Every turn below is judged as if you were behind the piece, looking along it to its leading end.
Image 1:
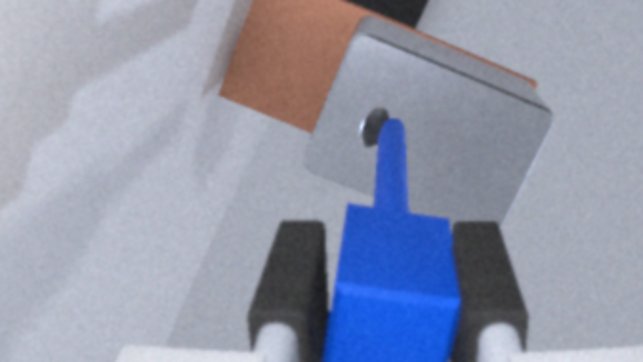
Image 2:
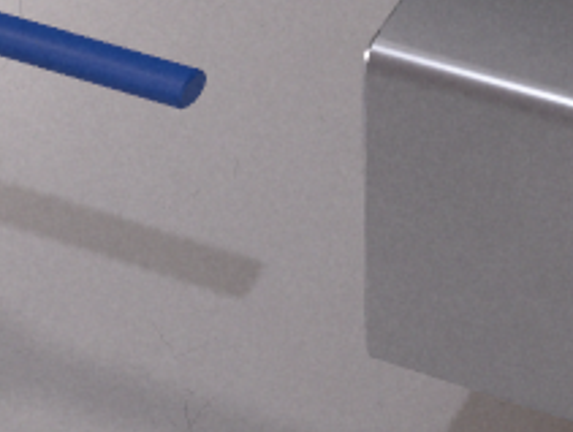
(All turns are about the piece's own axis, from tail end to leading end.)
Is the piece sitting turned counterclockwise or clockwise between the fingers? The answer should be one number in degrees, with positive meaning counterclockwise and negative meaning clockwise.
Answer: -10
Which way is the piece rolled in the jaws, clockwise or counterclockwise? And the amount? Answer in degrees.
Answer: Clockwise, 10°
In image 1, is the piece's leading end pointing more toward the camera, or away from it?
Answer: Away
